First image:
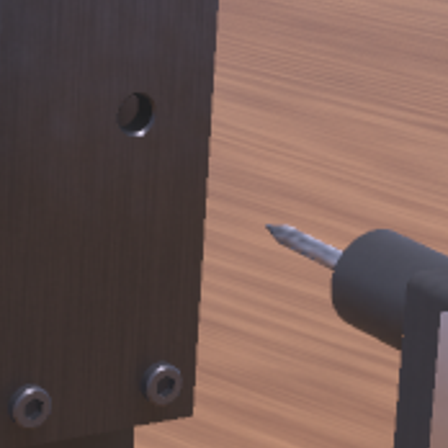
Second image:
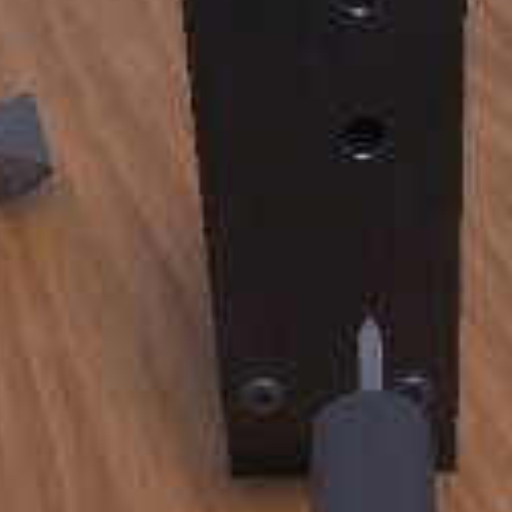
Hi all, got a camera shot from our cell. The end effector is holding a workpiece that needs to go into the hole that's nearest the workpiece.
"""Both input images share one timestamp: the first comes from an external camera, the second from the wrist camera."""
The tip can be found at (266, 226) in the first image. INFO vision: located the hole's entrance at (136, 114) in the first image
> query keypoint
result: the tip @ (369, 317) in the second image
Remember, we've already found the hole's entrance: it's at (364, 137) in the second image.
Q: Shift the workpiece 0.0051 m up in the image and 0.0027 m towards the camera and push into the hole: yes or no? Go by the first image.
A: Yes. It's already straight, so go ahead.
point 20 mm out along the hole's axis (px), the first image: (229, 157)
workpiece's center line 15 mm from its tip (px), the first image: (346, 265)
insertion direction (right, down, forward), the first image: [-0.47, -0.29, 0.83]
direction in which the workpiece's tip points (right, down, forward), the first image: [-0.47, -0.29, 0.83]
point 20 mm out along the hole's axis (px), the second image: (366, 227)
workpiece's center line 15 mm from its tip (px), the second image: (371, 406)
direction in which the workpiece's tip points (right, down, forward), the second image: [-0.01, -0.63, 0.78]
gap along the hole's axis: 0.0279 m
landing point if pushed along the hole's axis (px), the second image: (365, 183)
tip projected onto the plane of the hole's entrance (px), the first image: (134, 160)

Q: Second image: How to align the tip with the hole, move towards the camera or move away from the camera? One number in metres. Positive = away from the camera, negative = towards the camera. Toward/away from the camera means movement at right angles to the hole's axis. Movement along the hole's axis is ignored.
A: -0.0058

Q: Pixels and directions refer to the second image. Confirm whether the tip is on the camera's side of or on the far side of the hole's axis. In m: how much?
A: 0.0058 m to the far side
